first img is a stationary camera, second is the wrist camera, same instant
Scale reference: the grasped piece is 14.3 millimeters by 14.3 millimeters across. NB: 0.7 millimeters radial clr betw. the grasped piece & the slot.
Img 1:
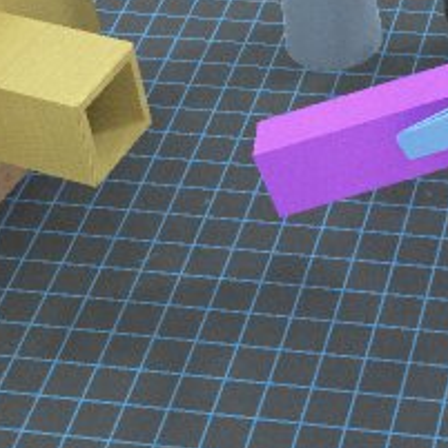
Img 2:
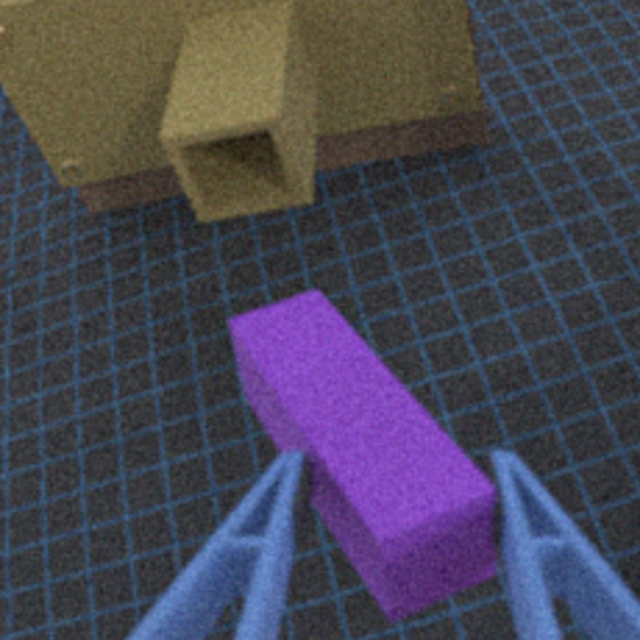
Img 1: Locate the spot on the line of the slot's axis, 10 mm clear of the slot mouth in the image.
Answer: (161, 126)

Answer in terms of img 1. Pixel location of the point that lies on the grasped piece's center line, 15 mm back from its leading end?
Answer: (342, 147)

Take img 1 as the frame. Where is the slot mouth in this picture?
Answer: (116, 115)

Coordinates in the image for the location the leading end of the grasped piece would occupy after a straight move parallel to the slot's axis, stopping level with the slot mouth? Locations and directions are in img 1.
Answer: (142, 137)

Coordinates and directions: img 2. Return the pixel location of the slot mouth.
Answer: (237, 172)

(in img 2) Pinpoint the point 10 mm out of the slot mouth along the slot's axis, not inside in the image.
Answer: (232, 215)

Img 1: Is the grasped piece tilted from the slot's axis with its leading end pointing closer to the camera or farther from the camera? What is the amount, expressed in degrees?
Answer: 10° closer

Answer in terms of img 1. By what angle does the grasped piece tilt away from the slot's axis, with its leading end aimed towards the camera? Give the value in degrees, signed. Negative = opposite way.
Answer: 10

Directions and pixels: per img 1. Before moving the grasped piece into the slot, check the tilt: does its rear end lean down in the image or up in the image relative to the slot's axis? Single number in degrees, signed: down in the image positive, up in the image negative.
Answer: -31

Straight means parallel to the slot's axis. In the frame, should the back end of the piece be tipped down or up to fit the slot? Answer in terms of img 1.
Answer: down

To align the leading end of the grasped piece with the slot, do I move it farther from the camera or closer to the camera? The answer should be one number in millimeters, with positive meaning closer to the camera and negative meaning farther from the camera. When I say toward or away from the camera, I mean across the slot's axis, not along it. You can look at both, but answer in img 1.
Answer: 12

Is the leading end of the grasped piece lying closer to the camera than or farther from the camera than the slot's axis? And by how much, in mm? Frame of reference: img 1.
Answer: 12 mm farther

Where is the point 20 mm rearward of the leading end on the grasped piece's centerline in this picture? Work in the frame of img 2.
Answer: (333, 415)

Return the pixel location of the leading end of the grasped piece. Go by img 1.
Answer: (268, 169)

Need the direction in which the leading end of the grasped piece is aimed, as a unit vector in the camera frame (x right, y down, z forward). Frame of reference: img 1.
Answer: [-0.95, 0.29, 0.08]

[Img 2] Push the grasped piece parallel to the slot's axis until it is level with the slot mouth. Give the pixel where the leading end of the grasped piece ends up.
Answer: (288, 209)

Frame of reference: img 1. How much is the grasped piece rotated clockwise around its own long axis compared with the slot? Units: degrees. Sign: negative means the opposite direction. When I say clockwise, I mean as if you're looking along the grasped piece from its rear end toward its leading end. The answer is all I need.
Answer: 11

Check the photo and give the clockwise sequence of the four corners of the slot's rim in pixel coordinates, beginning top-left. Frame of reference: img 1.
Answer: (129, 59), (145, 121), (102, 170), (84, 109)

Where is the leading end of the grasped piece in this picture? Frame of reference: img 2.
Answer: (280, 343)

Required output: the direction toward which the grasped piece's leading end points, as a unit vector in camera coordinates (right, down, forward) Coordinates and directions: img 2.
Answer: [-0.46, -0.47, 0.75]

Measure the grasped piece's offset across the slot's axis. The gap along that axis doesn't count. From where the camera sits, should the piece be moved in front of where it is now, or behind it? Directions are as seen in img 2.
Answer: in front

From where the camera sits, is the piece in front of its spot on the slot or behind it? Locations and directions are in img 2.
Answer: behind
